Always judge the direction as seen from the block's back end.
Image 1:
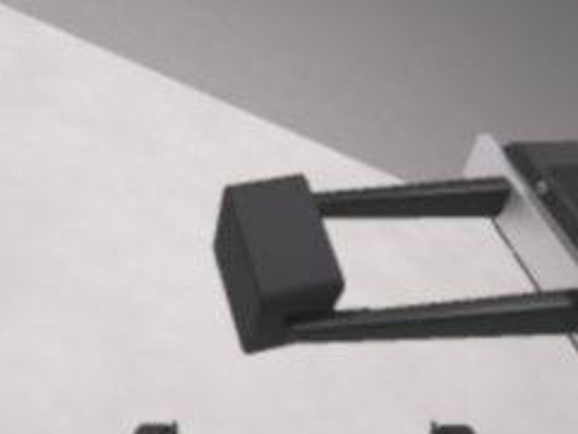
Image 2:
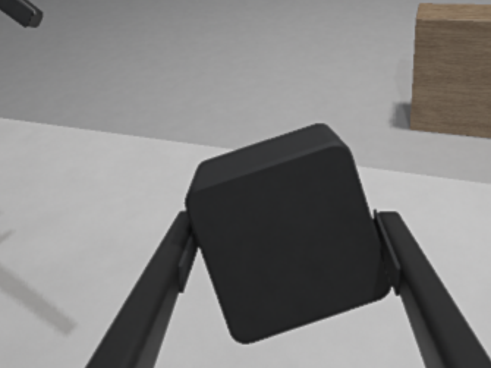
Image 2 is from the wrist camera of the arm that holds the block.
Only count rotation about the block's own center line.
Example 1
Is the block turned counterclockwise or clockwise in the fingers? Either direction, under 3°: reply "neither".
counterclockwise
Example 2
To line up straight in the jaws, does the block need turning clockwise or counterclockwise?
clockwise
